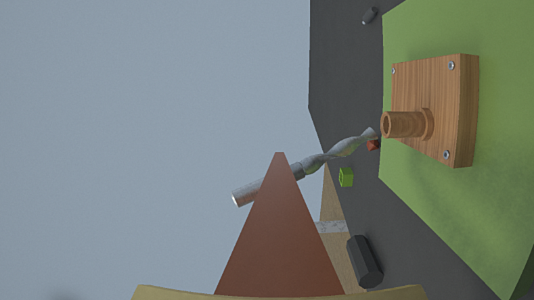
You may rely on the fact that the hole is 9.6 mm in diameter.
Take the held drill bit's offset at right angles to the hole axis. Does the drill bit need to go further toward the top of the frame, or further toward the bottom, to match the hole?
Further toward the top
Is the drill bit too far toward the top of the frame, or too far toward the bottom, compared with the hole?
Too far toward the bottom
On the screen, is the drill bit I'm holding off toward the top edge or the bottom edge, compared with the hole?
bottom
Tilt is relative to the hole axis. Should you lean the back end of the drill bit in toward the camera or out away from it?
away
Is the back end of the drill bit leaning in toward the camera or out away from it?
toward
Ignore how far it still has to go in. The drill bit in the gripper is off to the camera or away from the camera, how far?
Away from the camera, 6.9 mm.
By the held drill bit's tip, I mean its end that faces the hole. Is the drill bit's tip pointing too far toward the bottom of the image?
No
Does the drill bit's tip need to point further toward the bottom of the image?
Yes
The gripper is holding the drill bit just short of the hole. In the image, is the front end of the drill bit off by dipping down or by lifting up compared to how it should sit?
up
